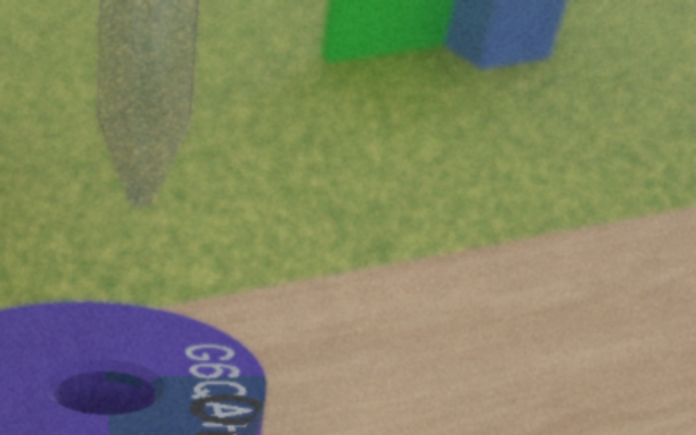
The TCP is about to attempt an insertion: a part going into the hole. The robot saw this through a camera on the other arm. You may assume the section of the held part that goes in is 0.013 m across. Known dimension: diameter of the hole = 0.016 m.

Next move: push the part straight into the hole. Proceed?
Not yet. Shift the part 4.5 mm left and 4.8 mm toward the camera. Then push it straight in.
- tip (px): (140, 204)
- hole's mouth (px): (105, 385)
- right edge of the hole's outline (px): (156, 386)
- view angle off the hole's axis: 63°
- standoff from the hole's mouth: 27.0 mm
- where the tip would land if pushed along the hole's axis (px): (134, 372)
